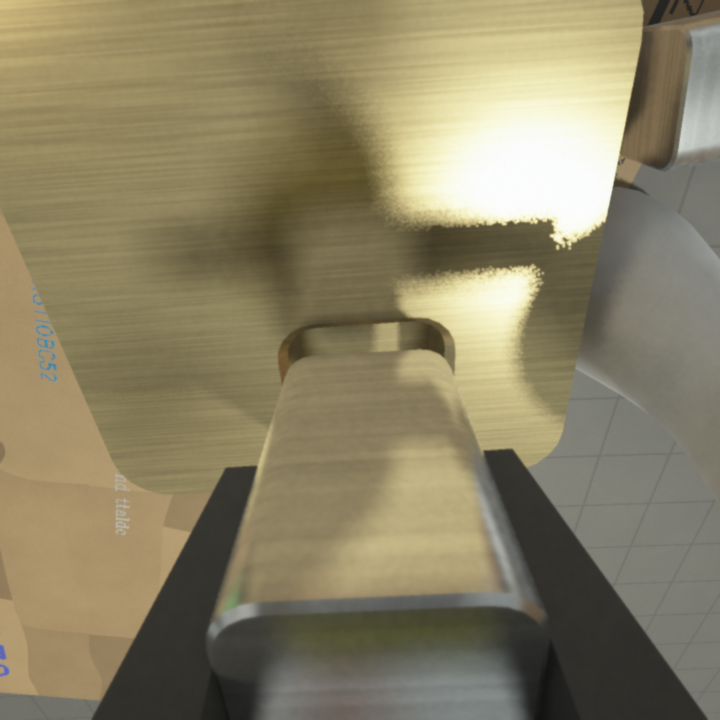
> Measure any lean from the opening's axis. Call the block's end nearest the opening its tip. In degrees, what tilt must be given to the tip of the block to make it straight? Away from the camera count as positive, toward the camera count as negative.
-7°
